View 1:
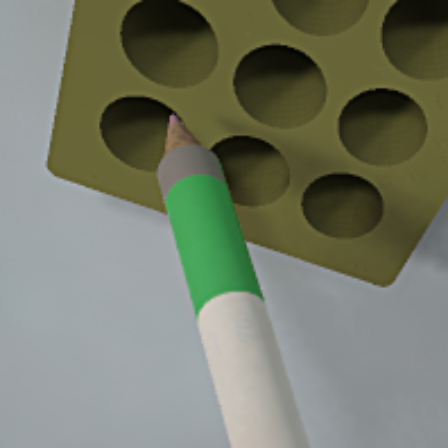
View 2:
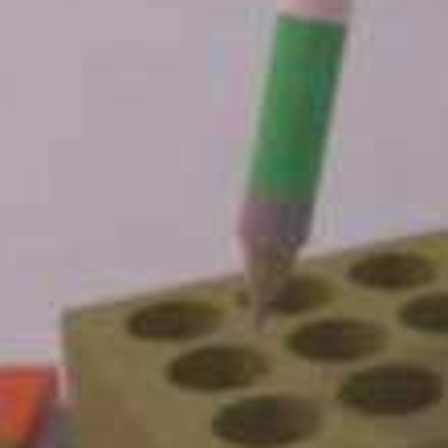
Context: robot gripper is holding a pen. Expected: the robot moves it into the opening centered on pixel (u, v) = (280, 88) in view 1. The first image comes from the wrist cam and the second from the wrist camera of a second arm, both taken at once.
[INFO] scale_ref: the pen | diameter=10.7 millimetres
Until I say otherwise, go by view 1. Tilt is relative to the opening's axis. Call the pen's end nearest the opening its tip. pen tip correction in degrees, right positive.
18

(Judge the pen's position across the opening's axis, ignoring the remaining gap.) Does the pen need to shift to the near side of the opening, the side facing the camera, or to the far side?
near

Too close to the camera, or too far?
Too far.

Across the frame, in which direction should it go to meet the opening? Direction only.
right
